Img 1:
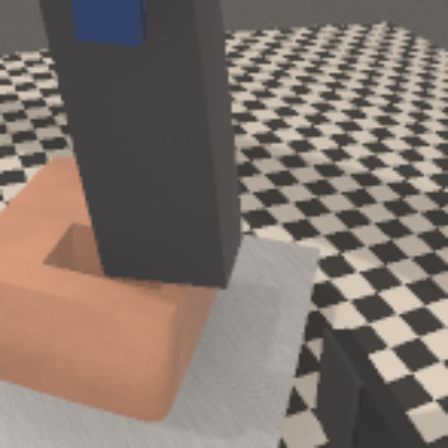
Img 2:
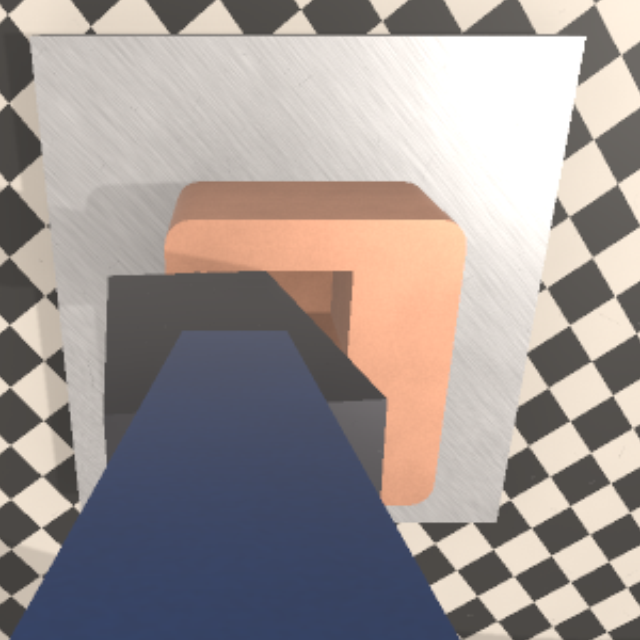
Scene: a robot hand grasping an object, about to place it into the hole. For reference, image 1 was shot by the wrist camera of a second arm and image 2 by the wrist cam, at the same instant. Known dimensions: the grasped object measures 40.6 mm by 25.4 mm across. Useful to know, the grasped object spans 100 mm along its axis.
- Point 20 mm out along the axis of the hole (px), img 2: (275, 347)
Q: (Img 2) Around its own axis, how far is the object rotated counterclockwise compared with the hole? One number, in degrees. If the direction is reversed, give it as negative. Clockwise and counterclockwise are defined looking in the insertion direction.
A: 0.0
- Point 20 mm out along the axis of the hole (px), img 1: (112, 205)
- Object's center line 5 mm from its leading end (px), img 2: (191, 326)
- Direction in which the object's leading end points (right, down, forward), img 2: [-0.14, -0.37, 0.92]
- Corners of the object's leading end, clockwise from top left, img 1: (129, 228), (243, 237), (226, 289), (104, 276)
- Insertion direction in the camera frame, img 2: [0.00, -0.47, 0.89]
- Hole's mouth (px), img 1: (113, 254)
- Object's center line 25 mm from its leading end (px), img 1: (164, 194)
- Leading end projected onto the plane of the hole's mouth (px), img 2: (190, 313)
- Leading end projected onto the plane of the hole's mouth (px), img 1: (173, 270)
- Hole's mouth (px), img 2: (272, 319)
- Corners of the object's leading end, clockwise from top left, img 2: (108, 275), (265, 270), (265, 363), (114, 371)
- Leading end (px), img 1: (174, 256)
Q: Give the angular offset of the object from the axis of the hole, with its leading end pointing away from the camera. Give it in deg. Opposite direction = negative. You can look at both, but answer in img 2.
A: 6.2
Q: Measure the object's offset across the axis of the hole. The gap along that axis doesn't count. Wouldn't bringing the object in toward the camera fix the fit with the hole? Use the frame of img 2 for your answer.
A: No
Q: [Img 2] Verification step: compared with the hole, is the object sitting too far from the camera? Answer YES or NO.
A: NO
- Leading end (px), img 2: (189, 321)
